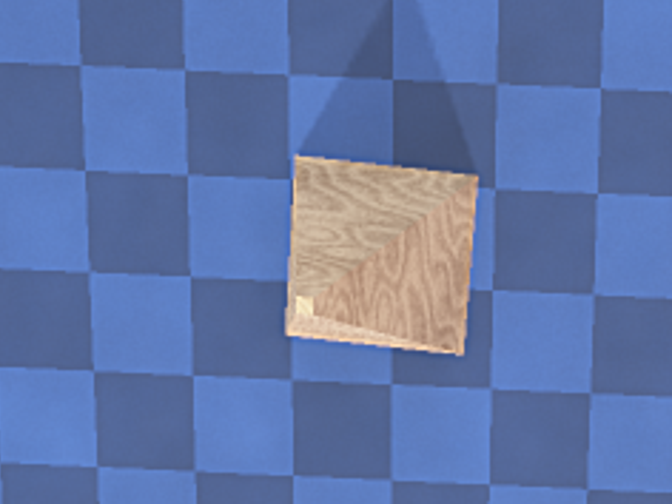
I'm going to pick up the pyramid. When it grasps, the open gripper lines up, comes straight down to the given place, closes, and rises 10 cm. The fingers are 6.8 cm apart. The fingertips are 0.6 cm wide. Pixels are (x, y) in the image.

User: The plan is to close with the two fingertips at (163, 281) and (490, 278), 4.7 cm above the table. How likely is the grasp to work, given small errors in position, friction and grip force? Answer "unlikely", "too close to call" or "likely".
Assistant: likely
